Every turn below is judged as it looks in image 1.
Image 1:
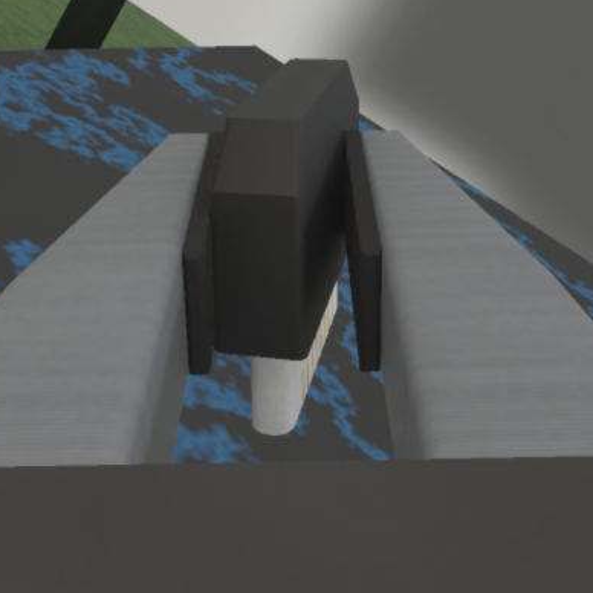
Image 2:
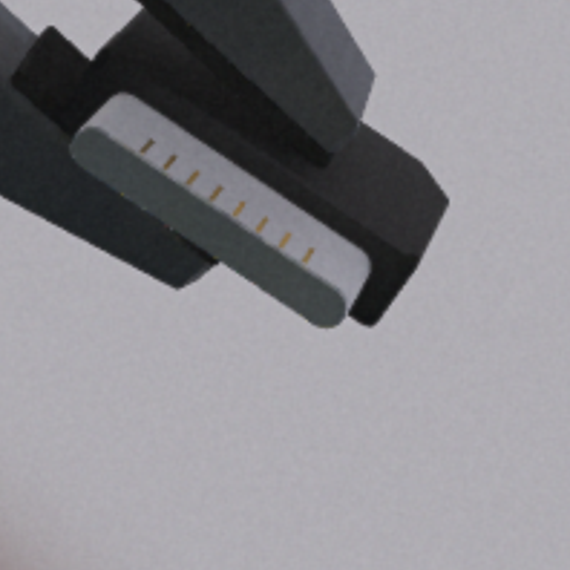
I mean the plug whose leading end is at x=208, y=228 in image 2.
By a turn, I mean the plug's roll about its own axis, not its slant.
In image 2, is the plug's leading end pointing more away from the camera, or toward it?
toward
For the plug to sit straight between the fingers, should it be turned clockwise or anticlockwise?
anticlockwise
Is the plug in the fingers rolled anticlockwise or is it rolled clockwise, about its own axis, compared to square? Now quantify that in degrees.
12° clockwise
